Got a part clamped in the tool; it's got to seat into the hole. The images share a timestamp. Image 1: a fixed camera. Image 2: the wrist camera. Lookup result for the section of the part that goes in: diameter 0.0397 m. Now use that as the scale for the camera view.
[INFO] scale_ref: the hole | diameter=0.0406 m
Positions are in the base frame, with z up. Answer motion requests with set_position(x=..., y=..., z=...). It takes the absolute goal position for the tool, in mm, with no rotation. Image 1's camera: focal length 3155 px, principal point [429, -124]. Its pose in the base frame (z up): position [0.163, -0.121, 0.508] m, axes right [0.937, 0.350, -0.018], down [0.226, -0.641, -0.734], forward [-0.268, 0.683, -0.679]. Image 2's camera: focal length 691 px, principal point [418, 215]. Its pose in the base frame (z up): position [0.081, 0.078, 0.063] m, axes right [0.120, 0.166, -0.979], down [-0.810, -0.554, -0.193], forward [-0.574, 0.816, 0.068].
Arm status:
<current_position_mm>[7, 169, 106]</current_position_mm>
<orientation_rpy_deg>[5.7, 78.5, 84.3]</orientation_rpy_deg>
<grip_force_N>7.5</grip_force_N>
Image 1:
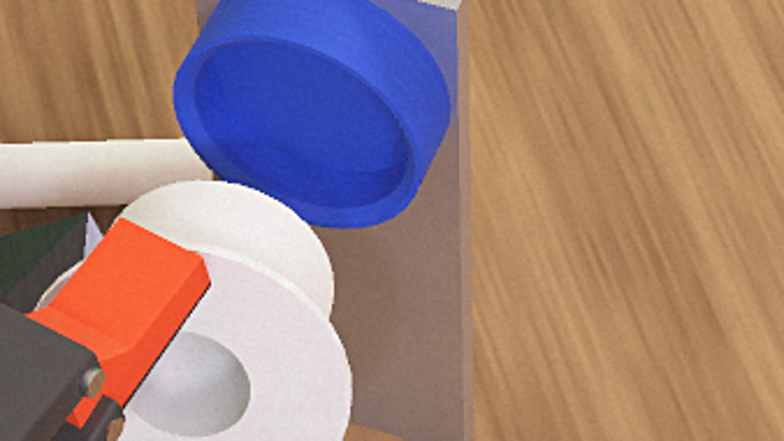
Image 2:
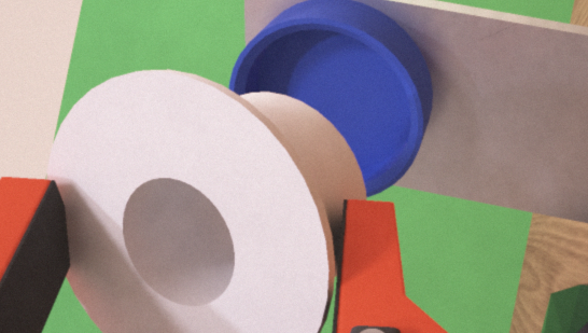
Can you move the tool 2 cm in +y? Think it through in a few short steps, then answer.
Now at [7, 169, 106]
Move by [0, 20, 0]
x: 7 + 0 = 7
y: 169 + 20 = 189
z: 106 + 0 = 106
So: set_position(x=7, y=189, z=106)

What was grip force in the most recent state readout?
7.5 N
